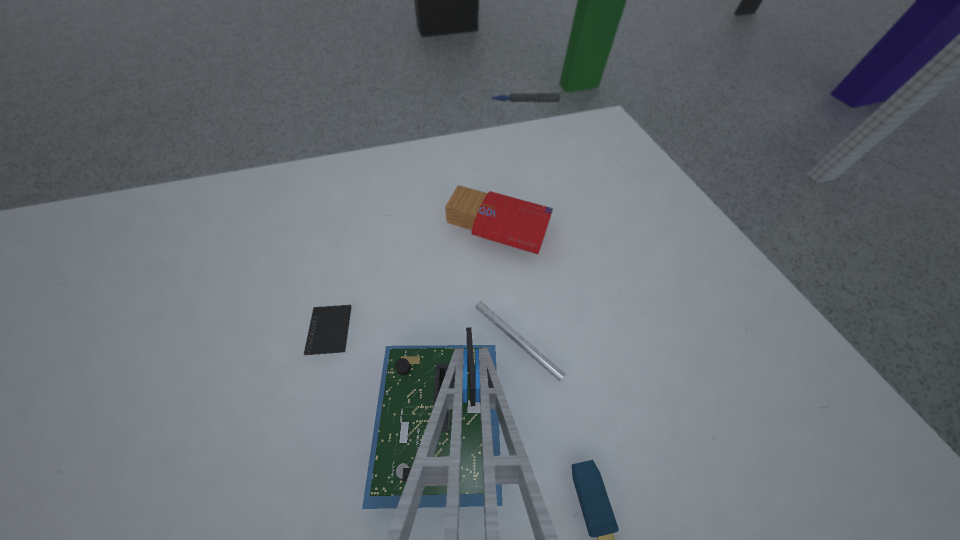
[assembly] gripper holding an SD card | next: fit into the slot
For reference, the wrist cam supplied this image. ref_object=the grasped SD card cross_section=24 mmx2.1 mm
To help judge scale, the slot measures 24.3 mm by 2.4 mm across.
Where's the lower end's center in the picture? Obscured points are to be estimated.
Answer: (470, 378)

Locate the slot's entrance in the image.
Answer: (441, 393)

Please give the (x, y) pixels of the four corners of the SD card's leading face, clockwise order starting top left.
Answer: (467, 353), (471, 353), (475, 406), (470, 406)

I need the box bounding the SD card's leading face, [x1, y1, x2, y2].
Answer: [467, 353, 475, 406]

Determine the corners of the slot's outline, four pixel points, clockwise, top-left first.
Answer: (440, 367), (445, 367), (442, 422), (437, 422)

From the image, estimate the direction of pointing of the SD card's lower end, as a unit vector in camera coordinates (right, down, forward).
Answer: [-0.02, 0.55, 0.84]

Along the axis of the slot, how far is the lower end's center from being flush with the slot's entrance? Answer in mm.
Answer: Can't tell exactly when looking along the axis: about 0 to 11 mm. A side view would help.

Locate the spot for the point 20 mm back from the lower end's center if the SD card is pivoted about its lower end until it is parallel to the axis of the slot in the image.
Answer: (470, 365)

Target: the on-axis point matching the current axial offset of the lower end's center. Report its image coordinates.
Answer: (440, 391)

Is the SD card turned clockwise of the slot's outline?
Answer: No.

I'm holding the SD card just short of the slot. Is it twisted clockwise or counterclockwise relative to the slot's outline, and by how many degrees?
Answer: Counterclockwise, 3.9 degrees.

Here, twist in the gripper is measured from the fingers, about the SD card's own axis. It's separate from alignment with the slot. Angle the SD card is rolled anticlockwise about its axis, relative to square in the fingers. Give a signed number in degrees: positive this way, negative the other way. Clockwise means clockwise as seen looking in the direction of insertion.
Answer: 3.9

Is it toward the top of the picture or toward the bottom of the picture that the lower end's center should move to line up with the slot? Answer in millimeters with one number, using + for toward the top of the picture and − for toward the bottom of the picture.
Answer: -5.6

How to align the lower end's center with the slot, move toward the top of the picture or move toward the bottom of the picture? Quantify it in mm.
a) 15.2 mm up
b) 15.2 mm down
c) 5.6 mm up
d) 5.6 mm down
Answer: d

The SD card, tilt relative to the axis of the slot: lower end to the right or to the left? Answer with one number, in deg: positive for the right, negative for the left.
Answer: 0.0

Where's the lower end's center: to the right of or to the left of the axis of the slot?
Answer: Right

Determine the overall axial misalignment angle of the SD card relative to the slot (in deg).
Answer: 0.0°
